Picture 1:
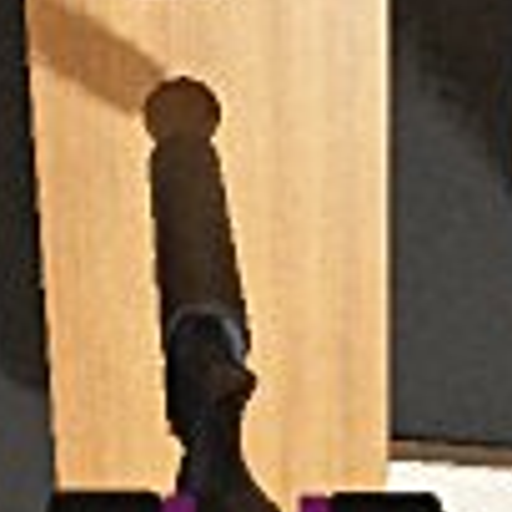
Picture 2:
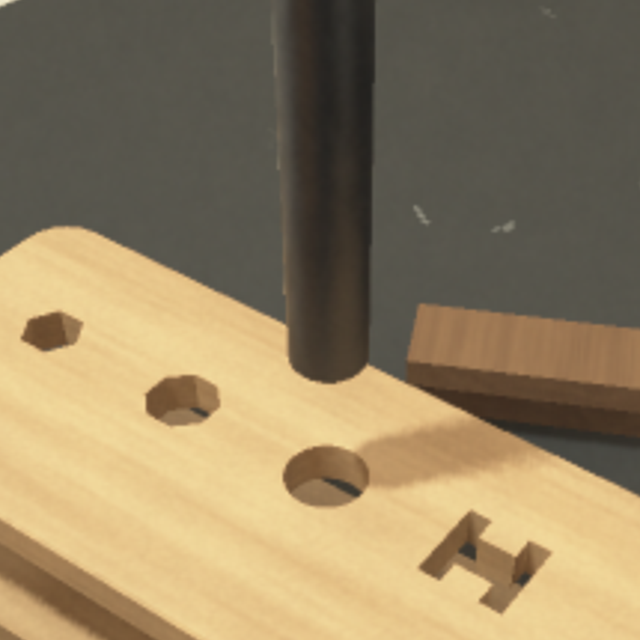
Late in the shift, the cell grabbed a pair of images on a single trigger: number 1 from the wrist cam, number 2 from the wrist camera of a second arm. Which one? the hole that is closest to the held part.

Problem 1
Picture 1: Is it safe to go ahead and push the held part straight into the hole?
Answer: Yes. It's lined up and straight, so slide it straight in.
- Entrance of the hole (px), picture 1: [181, 114]
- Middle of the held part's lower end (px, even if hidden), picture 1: [184, 162]
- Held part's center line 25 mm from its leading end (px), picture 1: [195, 256]
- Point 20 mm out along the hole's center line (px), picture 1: [189, 177]
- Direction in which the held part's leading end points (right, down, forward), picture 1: [-0.04, -0.32, 0.95]
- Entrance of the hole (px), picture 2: [326, 476]
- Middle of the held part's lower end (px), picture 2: [328, 361]
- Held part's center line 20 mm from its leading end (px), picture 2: [326, 184]
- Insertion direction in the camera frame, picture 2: [-0.02, 0.62, 0.79]
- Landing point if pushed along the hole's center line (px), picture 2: [330, 474]
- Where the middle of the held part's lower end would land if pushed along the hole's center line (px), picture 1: [178, 113]

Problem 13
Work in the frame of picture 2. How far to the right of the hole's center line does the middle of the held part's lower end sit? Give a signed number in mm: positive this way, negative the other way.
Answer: 0.4
